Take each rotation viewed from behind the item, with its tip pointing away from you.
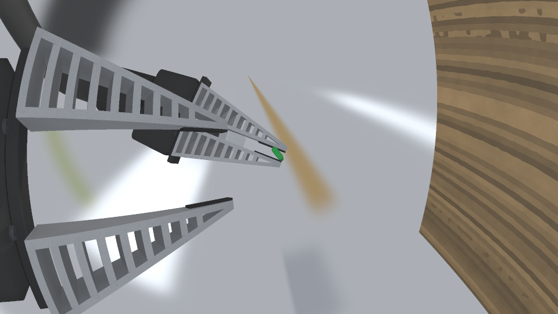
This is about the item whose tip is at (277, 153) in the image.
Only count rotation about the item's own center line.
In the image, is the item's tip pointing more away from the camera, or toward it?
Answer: toward

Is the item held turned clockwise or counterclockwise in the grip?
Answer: counterclockwise
